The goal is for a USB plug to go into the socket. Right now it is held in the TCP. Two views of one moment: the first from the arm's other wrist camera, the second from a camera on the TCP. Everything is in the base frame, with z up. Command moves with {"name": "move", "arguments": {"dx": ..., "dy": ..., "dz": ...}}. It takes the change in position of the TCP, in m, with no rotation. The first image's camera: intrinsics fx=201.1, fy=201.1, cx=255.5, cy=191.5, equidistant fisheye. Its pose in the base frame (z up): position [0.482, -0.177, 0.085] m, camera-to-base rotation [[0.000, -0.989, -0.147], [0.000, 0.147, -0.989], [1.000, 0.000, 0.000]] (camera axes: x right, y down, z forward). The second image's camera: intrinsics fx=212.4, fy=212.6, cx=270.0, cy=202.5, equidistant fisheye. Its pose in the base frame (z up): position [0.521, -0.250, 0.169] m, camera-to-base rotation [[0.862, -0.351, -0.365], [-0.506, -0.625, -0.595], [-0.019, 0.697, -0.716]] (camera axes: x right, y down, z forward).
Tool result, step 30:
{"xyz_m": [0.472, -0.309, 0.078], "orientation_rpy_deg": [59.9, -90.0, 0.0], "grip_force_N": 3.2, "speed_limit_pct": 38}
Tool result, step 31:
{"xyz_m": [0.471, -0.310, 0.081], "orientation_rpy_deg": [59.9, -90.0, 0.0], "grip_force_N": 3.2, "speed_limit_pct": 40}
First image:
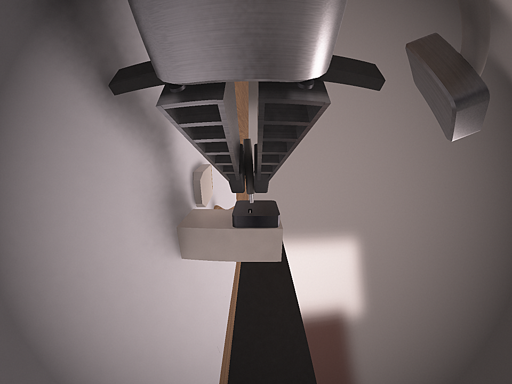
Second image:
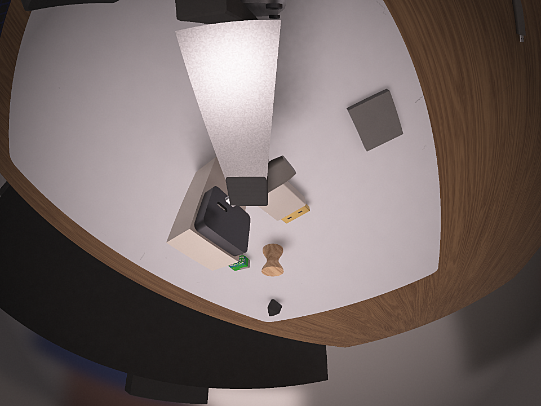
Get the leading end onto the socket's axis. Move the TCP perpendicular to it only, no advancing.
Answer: {"name": "move", "arguments": {"dx": 0.000, "dy": -0.001, "dz": -0.001}}

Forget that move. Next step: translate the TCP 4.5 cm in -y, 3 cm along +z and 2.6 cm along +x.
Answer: {"name": "move", "arguments": {"dx": 0.026, "dy": -0.045, "dz": 0.030}}
